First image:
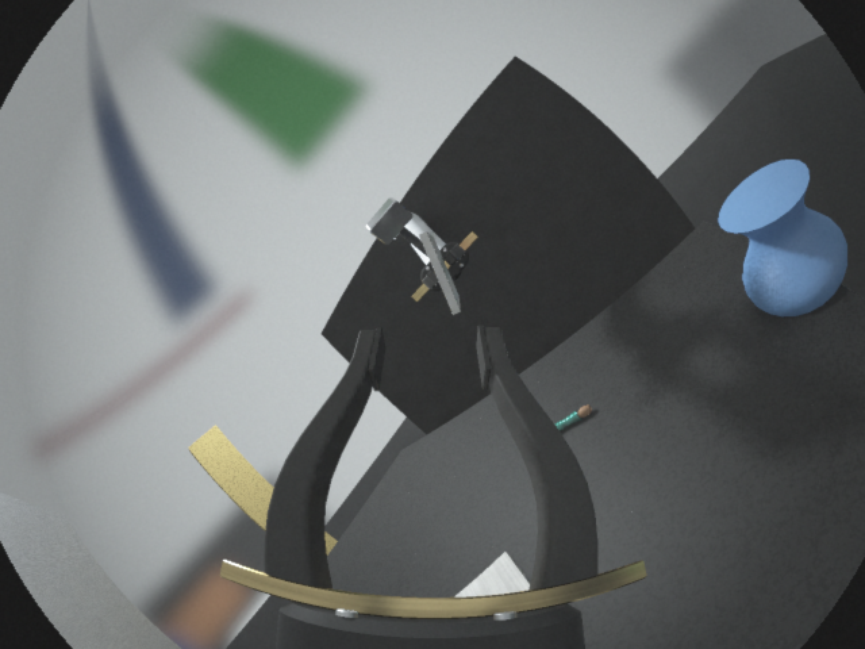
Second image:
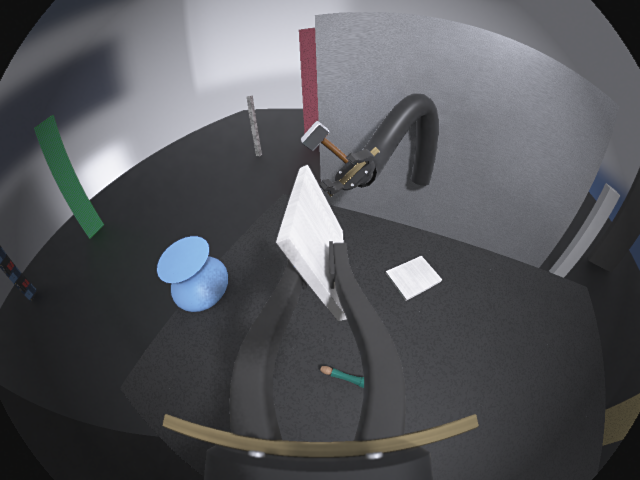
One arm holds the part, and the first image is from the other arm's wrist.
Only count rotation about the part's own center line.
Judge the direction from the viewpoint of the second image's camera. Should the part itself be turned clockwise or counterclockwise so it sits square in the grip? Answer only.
Clockwise

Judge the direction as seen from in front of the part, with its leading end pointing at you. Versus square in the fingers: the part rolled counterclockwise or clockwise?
Clockwise

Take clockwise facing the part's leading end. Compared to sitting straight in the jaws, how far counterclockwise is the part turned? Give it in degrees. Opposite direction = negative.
-24
